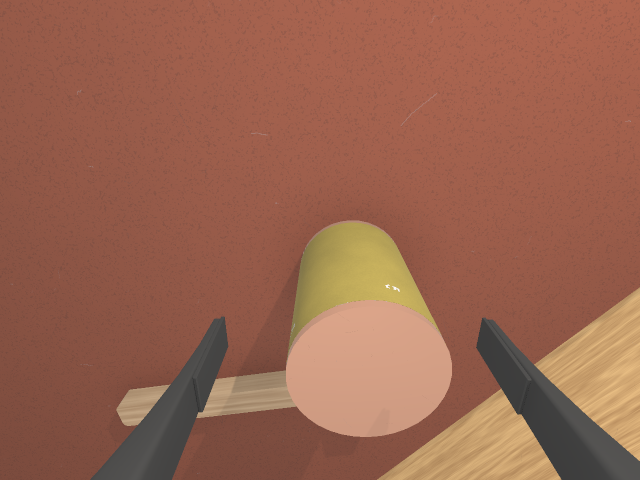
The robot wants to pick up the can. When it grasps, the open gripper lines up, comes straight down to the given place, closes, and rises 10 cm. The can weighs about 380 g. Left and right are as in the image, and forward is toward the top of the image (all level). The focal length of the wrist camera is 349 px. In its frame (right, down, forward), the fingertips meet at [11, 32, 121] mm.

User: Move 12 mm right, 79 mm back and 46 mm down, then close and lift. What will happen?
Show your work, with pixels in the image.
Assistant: Open fingertips: [284, 399] and [442, 400]
Their height above the table: 86 mm
Way in: clear.
The fingers overlap it by 24 mm from their tips.
They only catch its edge, so the first finger pushes it aside.
Answer: A finger catches its edge, and pushes it aside.

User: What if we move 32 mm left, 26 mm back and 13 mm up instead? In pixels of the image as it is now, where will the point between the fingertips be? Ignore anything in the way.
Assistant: [257, 418]

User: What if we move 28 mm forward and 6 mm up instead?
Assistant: [357, 266]
